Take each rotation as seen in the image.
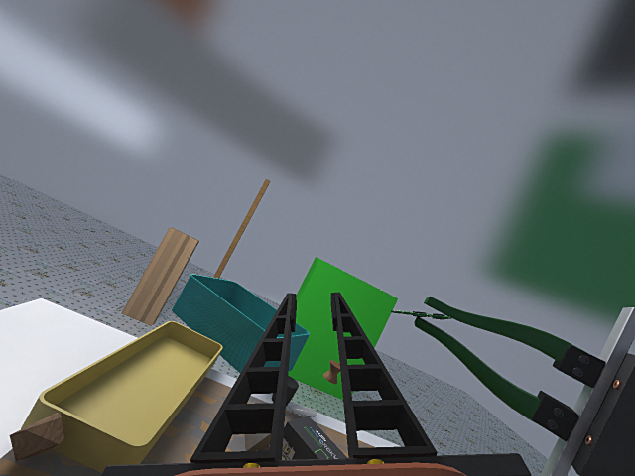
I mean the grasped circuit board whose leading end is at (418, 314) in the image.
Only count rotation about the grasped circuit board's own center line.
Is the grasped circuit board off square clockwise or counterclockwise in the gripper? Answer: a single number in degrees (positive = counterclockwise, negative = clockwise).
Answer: 24
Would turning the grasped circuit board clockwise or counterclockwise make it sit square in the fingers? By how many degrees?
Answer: Clockwise, 24 deg
